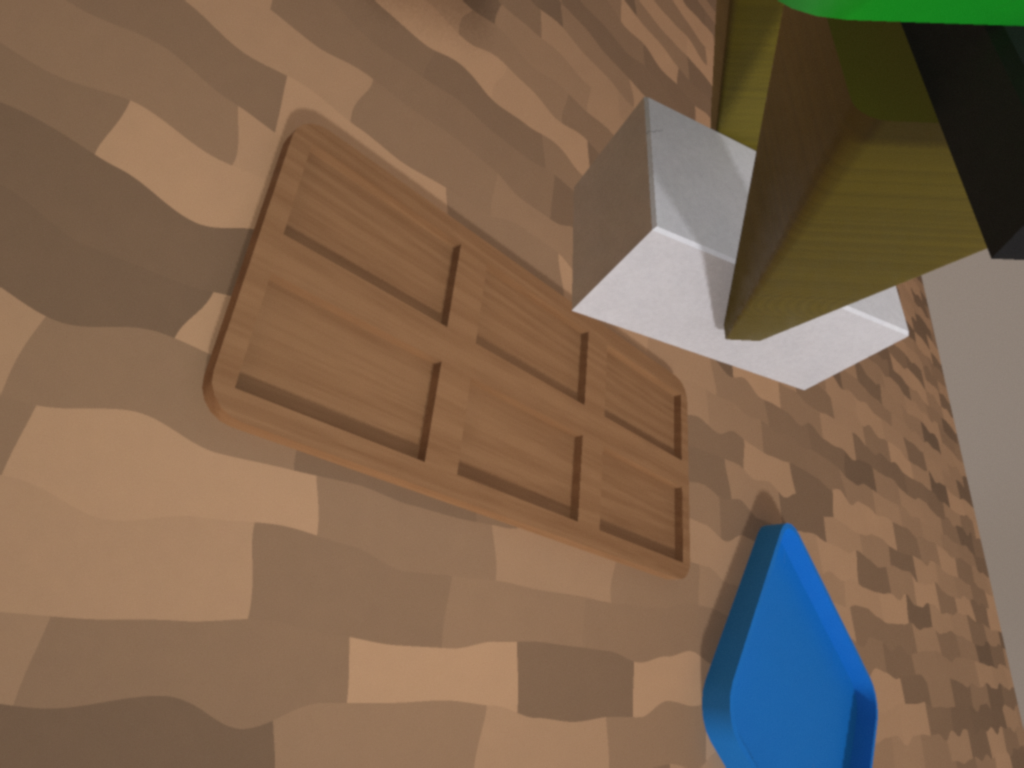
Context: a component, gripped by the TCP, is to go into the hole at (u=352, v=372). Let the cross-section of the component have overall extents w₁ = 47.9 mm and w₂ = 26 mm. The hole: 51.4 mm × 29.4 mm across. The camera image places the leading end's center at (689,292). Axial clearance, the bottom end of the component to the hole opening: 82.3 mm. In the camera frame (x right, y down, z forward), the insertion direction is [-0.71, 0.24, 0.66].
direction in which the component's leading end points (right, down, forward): [-0.43, 0.42, 0.80]

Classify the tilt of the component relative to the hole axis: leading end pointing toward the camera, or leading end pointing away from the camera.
away

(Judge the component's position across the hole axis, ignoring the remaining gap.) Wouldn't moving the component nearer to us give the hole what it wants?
Yes

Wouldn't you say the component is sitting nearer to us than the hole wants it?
No

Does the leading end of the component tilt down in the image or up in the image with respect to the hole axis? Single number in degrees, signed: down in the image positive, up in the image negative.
16.3

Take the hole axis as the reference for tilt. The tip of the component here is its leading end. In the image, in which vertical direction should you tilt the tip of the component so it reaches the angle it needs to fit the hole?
Up
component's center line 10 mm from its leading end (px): (729,259)

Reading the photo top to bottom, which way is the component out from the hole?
Toward the bottom

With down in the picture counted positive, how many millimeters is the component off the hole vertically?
11 mm
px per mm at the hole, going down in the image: 4.1
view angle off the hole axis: 36.4°
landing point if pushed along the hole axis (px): (405,397)
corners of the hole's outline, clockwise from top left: (271,272), (441,361), (424,462), (234,387)
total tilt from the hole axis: 20.8°
